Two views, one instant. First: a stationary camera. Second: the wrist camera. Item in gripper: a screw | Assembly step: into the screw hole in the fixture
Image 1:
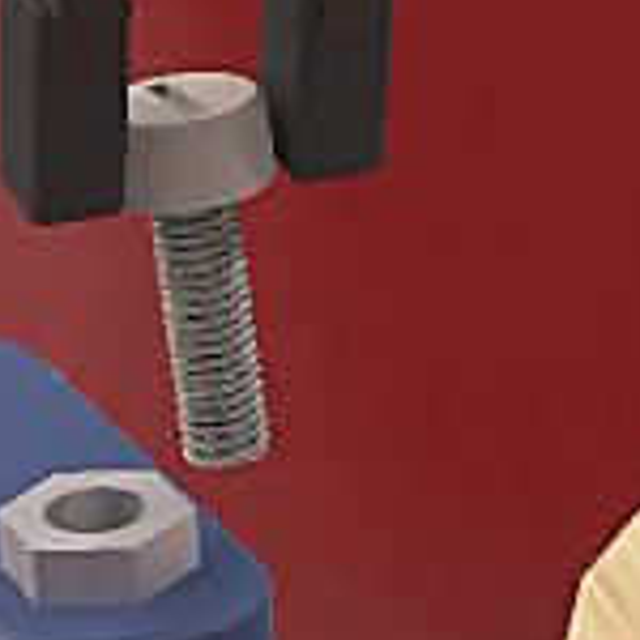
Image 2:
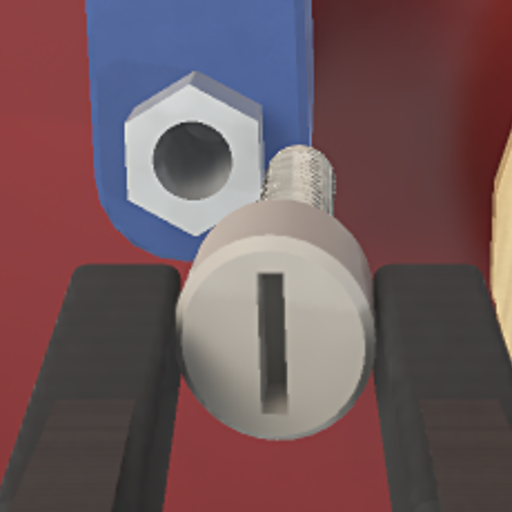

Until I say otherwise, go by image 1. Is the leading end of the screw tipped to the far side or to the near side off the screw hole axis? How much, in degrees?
near side, 2.7°
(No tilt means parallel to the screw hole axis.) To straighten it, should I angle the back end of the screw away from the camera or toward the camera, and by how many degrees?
Toward the camera, 2.7 degrees
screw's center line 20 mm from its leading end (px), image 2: [286, 259]
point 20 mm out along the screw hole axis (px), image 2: [159, 247]
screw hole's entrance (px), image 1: [95, 510]
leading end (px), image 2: [300, 178]
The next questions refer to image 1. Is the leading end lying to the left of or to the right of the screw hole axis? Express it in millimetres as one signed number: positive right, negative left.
12.2
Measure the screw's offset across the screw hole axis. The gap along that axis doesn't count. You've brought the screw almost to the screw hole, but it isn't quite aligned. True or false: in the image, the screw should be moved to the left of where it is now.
True
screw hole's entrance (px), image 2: [192, 160]
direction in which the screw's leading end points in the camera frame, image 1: [0.16, 0.93, 0.33]
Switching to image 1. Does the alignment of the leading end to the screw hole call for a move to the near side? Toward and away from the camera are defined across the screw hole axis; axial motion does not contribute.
yes
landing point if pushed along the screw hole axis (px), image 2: [301, 167]
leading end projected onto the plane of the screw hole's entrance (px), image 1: [229, 481]
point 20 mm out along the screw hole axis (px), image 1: [75, 304]
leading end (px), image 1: [227, 451]
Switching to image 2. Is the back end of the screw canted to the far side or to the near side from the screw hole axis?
near side
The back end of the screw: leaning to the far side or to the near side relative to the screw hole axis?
near side
